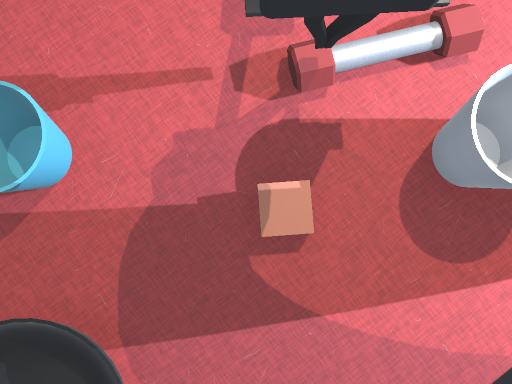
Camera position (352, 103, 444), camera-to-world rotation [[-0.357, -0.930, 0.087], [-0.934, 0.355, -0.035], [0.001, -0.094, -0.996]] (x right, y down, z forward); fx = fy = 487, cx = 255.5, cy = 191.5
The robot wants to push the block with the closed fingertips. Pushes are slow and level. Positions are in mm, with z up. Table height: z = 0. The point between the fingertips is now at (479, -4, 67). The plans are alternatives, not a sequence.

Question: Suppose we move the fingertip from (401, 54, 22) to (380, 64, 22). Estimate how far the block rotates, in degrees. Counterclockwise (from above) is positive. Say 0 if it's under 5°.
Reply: 0

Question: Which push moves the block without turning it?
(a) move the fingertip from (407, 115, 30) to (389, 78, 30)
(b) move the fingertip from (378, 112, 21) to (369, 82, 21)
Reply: (b)

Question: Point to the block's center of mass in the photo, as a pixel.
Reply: (284, 209)

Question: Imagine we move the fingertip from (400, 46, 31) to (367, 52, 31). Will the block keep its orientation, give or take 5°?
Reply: No.

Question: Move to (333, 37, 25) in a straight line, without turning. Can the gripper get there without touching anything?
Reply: Yes.

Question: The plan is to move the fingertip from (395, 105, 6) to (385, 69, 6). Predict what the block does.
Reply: It slides, and turns clockwise by about 35° (seen from above).

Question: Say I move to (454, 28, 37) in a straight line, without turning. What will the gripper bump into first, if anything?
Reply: Nothing

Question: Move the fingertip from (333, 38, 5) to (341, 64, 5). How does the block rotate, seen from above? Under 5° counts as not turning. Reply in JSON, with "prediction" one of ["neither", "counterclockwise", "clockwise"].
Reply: {"prediction": "clockwise"}

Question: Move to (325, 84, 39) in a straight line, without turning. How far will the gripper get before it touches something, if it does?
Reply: All the way
